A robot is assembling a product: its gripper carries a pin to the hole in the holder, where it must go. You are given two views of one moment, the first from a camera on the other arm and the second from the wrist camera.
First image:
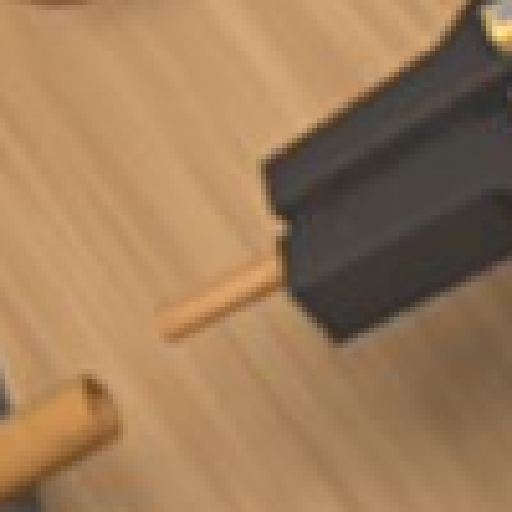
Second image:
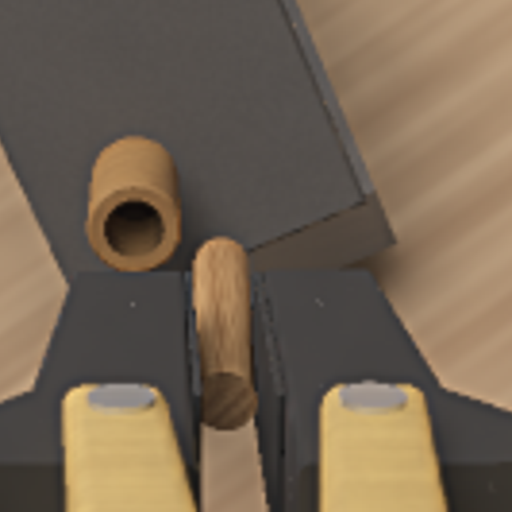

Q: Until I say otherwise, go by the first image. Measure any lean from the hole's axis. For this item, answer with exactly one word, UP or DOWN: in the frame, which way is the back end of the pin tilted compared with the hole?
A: DOWN
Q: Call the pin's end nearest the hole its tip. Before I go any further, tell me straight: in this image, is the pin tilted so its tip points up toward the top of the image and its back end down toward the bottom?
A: Yes
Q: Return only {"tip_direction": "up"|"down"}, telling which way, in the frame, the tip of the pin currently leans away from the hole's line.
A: {"tip_direction": "up"}
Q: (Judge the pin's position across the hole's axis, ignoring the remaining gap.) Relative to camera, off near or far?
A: Far
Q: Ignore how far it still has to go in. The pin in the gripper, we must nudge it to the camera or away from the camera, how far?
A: To the camera, 6.9 mm.
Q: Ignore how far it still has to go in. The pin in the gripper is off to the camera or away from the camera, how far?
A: Away from the camera, 6.9 mm.
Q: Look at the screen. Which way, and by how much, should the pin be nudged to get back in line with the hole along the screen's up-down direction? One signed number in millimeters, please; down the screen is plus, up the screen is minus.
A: +5.2 mm
